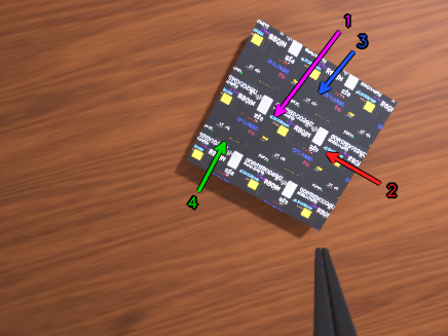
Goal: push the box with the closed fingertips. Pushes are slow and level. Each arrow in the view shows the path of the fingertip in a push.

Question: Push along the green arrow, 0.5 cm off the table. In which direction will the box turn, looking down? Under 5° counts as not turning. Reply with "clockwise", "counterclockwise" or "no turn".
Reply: clockwise
